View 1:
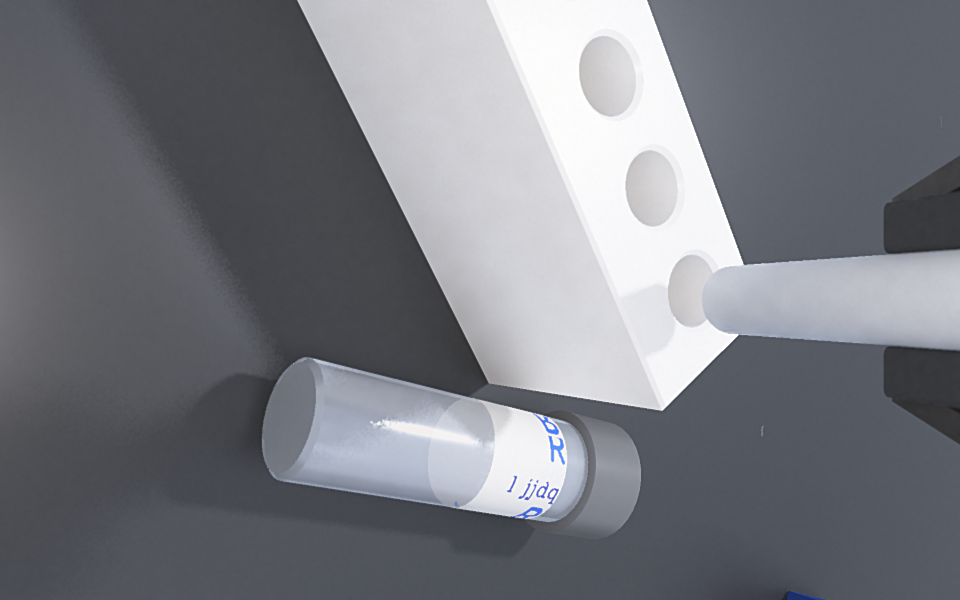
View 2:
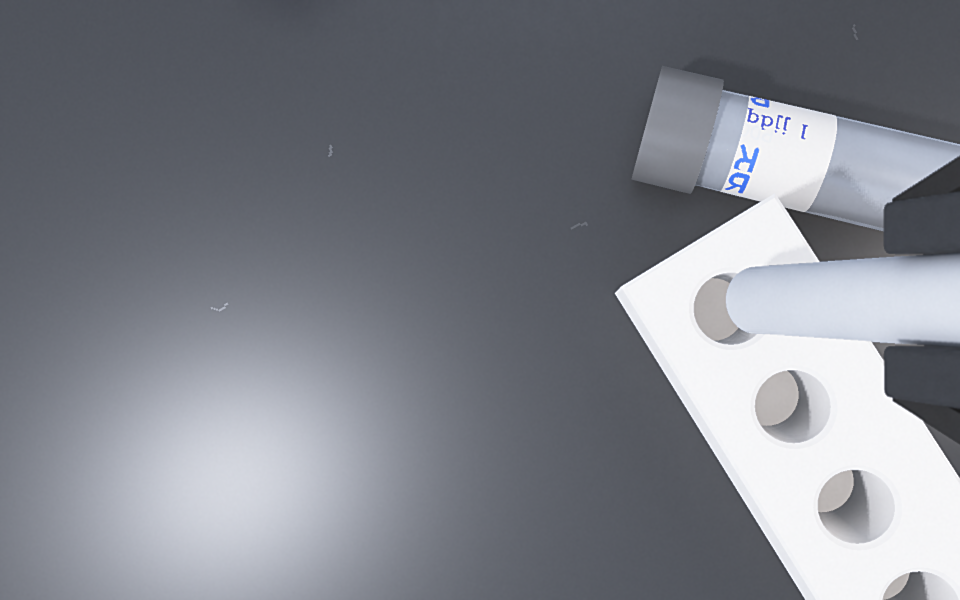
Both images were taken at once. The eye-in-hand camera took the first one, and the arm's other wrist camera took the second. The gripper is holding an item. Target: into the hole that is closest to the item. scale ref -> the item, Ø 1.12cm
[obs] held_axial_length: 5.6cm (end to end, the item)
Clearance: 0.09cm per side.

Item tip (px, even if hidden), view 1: (729, 299)
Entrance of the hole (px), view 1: (696, 291)
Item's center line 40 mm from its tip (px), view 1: (902, 299)
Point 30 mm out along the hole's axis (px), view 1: (856, 292)
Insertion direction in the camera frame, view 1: [-0.59, -0.02, 0.81]
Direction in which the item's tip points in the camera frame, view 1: [-0.25, 0.00, 0.97]
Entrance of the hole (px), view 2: (731, 308)
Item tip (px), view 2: (753, 300)
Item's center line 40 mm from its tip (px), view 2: (933, 300)
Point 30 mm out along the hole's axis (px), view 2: (763, 307)
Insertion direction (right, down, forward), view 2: [0.13, 0.02, 0.99]
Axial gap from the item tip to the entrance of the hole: 8.8 mm
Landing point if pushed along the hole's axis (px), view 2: (744, 300)
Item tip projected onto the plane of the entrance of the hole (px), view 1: (687, 299)
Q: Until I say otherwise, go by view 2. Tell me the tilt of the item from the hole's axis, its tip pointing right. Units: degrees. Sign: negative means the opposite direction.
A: -22
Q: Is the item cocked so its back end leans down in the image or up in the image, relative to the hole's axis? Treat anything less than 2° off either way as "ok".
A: ok
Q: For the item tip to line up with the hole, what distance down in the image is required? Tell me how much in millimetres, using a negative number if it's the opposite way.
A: 1.4
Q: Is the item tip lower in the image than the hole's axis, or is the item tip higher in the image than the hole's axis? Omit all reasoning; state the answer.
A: Higher
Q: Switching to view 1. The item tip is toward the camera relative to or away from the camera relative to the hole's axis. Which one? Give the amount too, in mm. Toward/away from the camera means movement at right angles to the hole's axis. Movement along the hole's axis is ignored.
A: Toward, 2.2 mm
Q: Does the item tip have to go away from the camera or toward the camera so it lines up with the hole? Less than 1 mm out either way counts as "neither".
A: Away
